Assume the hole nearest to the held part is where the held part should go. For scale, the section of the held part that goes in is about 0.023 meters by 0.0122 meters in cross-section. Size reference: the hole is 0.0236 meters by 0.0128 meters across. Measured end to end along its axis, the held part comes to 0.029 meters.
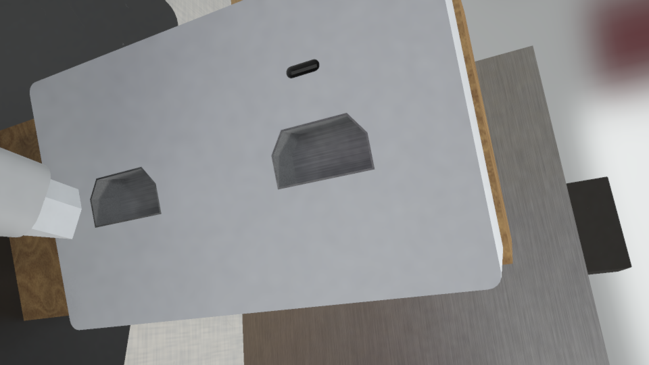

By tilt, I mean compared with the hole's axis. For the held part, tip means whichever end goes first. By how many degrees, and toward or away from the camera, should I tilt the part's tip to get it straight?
3 degrees, away from the camera.
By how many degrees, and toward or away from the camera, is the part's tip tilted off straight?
3 degrees, toward the camera.
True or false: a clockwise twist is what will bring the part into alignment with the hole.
False
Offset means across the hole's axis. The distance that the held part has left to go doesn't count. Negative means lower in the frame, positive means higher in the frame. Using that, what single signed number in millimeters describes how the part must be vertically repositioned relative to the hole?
+2 mm
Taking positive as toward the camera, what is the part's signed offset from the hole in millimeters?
-6 mm
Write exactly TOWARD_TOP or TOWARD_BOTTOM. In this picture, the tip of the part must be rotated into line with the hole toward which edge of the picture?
TOWARD_TOP
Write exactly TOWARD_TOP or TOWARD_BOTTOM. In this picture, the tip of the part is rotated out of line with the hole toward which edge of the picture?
TOWARD_BOTTOM
